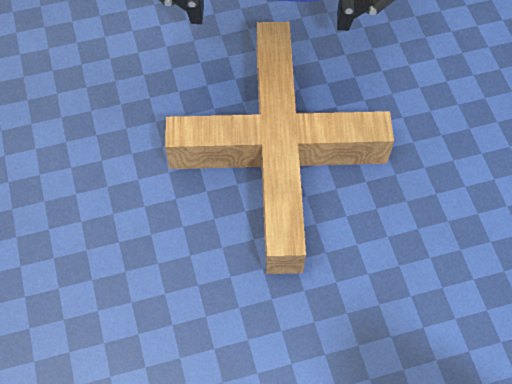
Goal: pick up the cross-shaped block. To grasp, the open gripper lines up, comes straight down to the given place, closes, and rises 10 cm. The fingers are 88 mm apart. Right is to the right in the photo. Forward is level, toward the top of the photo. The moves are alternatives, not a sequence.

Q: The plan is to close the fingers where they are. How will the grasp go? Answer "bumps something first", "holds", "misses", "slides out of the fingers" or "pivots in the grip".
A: misses

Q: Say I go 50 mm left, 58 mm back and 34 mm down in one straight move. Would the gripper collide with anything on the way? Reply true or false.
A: true

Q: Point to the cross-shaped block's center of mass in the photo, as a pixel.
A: (278, 140)

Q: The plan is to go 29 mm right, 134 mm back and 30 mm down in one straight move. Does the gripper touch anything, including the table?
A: Yes.

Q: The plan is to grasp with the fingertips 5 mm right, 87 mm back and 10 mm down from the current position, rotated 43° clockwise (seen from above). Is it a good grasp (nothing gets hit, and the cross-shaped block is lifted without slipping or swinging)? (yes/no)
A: yes

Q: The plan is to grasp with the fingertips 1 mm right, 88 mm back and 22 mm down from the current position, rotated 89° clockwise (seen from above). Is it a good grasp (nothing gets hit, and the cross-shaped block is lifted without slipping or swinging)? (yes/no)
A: no
